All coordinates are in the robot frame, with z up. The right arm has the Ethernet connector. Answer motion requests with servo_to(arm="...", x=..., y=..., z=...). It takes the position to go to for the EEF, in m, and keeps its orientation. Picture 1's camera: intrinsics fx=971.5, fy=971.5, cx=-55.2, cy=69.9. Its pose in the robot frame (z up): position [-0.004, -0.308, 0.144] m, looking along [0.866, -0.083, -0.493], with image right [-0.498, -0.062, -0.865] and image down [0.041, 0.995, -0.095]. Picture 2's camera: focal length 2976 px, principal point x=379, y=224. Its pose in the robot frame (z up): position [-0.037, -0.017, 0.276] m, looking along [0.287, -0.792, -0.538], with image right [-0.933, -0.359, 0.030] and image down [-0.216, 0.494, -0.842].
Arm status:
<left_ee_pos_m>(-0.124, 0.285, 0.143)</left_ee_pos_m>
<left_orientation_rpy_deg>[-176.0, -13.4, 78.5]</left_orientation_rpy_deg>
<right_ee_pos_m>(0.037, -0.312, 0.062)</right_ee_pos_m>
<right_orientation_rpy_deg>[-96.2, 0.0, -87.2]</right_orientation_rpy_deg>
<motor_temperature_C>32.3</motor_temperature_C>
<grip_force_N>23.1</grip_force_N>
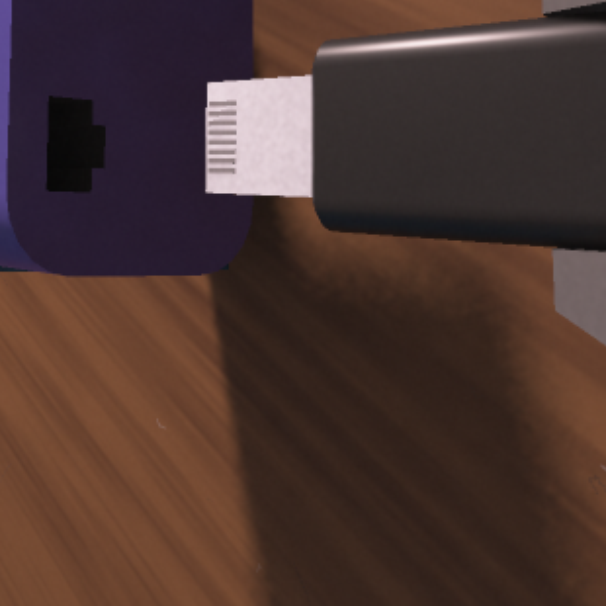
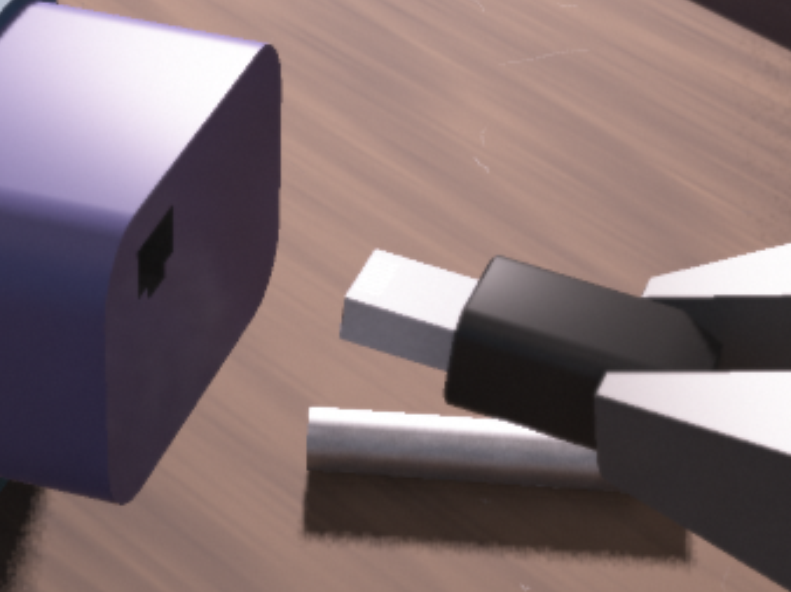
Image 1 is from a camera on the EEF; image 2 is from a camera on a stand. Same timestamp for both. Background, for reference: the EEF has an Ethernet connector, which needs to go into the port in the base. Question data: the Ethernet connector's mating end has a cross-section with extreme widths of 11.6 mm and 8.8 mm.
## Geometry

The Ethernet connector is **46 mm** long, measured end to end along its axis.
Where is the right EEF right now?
(0.037, -0.312, 0.062)

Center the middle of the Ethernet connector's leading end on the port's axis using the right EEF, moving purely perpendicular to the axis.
servo_to(arm="right", x=0.037, y=-0.312, z=0.062)

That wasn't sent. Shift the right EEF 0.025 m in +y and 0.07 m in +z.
servo_to(arm="right", x=0.037, y=-0.287, z=0.132)
